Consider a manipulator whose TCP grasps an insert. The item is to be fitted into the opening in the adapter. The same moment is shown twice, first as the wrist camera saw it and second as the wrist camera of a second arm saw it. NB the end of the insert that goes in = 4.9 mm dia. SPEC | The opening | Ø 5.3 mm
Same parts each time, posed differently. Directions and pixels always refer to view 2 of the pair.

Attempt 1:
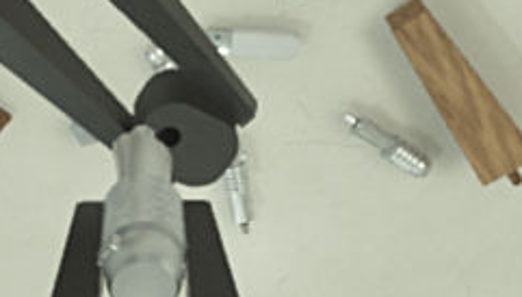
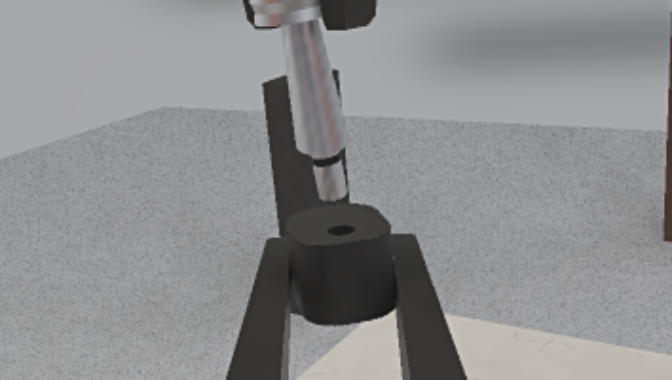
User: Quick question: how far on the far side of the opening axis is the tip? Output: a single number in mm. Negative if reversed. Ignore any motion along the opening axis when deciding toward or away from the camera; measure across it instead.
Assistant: -8.6
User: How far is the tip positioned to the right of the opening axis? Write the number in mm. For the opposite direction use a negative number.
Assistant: -0.8

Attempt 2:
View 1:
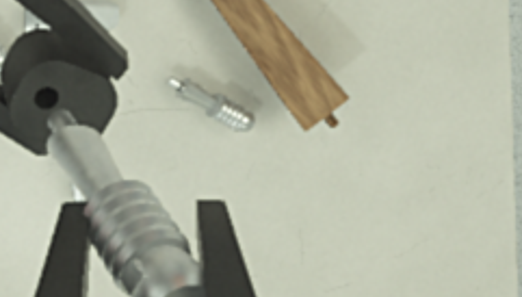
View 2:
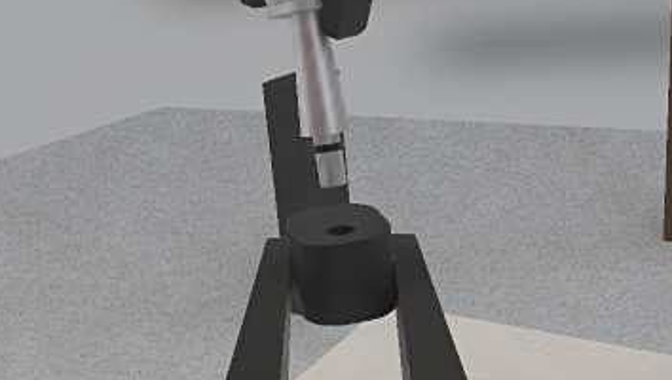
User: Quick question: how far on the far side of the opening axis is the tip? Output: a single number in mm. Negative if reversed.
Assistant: 1.0
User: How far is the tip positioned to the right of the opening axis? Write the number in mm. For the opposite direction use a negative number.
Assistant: -0.5

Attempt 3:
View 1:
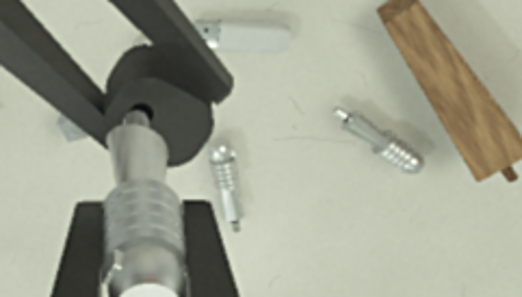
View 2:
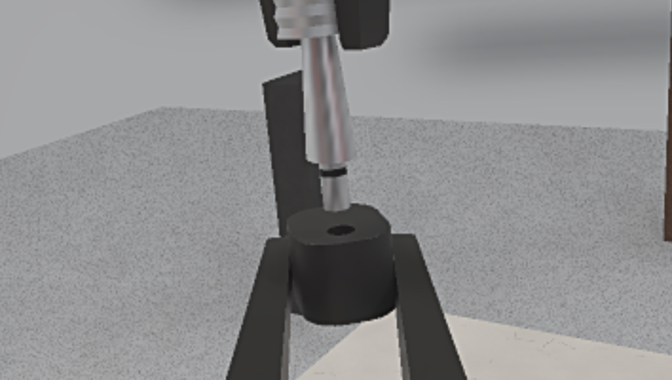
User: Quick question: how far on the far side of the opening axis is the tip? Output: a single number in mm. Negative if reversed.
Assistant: -1.7
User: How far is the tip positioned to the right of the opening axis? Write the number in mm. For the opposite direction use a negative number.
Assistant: -0.3

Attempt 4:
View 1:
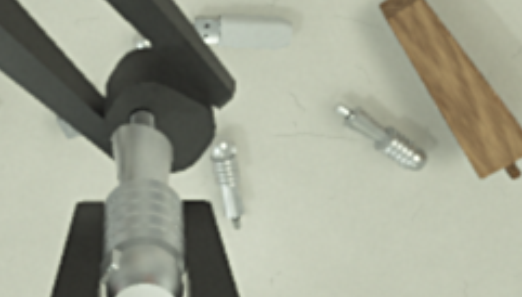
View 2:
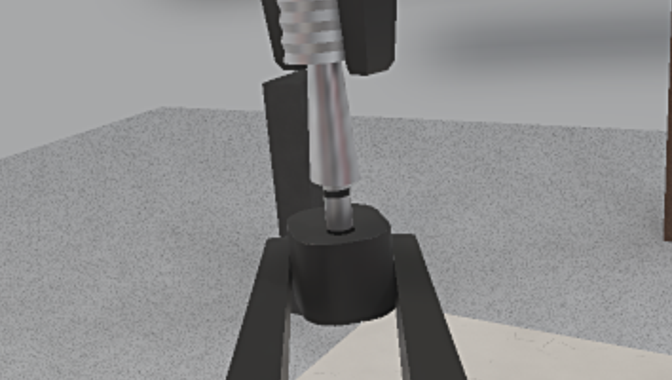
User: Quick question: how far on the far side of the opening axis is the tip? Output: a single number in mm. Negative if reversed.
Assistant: 0.1
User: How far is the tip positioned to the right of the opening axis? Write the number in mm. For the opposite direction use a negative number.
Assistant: -0.1

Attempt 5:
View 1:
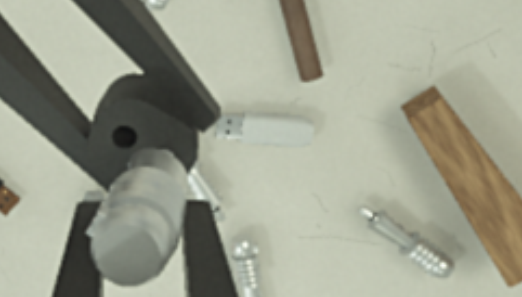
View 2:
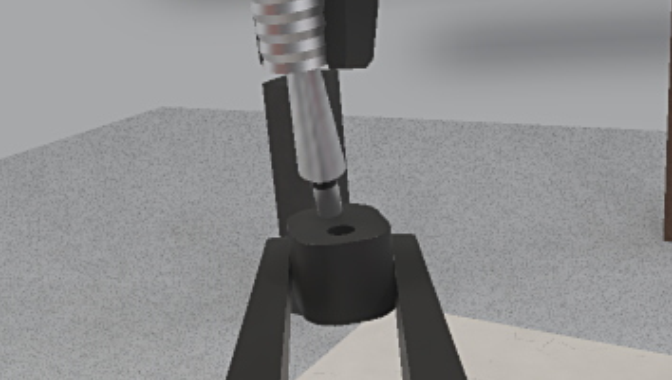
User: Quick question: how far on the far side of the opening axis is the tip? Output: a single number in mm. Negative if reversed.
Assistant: 9.3
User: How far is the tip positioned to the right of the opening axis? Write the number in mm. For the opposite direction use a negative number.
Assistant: -1.7

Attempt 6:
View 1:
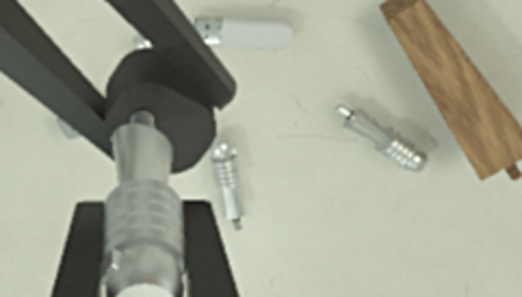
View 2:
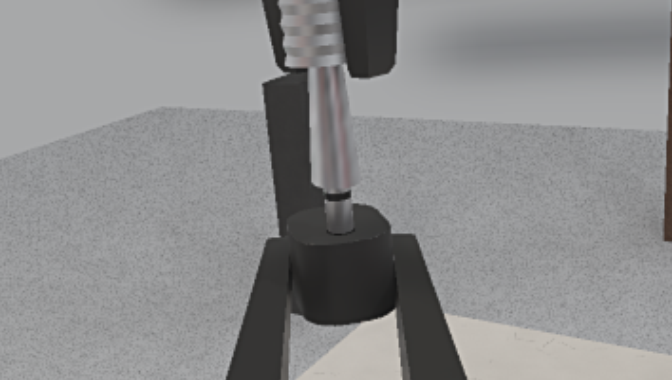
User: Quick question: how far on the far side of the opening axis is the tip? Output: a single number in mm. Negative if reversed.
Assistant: 0.0
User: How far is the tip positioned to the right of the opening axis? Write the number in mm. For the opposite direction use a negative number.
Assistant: 0.0
